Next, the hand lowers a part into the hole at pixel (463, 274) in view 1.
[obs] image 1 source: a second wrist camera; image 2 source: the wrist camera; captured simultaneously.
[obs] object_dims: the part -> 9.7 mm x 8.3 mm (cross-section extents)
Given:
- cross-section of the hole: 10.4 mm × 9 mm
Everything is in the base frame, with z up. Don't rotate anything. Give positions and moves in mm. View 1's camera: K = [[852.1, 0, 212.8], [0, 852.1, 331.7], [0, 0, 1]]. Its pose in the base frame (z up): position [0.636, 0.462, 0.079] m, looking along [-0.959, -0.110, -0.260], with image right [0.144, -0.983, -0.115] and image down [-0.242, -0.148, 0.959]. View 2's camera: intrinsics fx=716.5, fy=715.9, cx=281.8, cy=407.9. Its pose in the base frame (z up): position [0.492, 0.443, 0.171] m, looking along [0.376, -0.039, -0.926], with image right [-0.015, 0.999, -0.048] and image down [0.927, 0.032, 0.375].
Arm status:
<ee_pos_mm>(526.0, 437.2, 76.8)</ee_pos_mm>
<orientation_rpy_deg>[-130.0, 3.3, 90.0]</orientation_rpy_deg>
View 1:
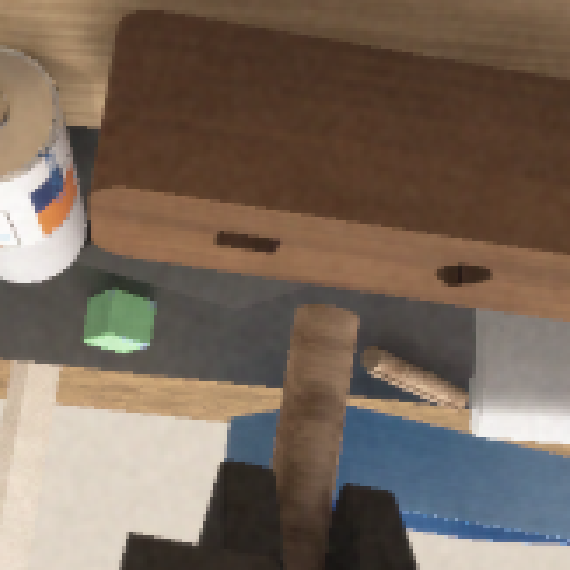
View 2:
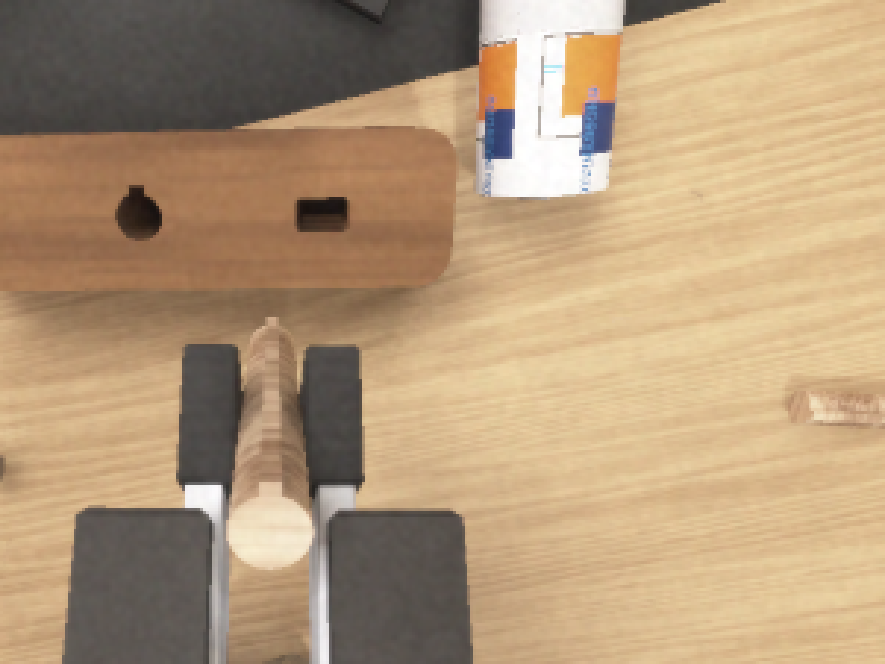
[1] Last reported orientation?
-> [-130.0, 3.3, 90.0]
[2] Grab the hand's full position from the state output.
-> (526.0, 437.2, 76.8)
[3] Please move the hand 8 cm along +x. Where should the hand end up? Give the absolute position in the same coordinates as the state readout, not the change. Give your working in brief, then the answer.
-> Now at (526.0, 437.2, 76.8)
Move by (80.0, 0.0, 0.0)
x: 526.0 + 80.0 = 606.0
y: 437.2 + 0.0 = 437.2
z: 76.8 + 0.0 = 76.8
So: (606.0, 437.2, 76.8)
